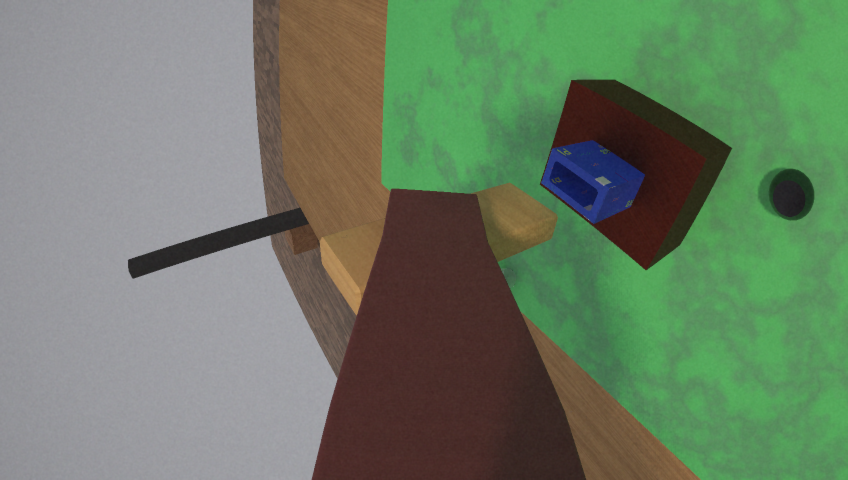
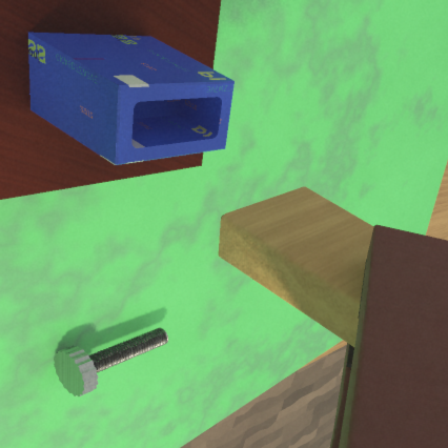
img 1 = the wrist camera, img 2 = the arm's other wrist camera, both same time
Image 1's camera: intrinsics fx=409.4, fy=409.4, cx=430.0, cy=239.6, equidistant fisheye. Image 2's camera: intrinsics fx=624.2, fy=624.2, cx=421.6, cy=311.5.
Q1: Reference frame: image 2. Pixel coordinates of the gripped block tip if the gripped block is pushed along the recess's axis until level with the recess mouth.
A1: (143, 144)
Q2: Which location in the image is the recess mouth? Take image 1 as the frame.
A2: (572, 185)
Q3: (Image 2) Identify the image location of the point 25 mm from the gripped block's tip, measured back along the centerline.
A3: (356, 277)
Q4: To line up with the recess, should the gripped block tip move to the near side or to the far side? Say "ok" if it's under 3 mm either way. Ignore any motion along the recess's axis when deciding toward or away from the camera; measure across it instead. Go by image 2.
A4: far side
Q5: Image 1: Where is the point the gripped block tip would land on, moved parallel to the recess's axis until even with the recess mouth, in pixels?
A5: (592, 188)
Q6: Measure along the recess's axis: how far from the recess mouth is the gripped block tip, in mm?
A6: 36 mm
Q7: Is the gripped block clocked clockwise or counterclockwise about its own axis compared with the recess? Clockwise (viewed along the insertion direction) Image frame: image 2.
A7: counterclockwise
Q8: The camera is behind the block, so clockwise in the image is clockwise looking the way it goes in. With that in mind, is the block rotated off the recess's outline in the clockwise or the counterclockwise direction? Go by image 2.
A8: It's rotated off in the counterclockwise direction.
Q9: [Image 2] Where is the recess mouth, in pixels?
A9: (179, 121)
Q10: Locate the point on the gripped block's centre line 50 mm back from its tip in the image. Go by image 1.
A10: (400, 254)
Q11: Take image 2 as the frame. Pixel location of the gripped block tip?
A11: (261, 218)
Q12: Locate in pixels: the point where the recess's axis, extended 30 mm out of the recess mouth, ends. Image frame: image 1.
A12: (522, 201)
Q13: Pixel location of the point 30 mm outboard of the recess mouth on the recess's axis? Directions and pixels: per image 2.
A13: (274, 177)
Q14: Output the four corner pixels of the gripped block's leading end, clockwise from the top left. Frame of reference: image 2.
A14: (221, 215), (300, 188), (295, 220), (218, 251)
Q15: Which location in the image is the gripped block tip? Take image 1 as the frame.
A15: (531, 209)
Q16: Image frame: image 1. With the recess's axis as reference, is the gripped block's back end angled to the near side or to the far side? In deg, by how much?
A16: 0.0 degrees
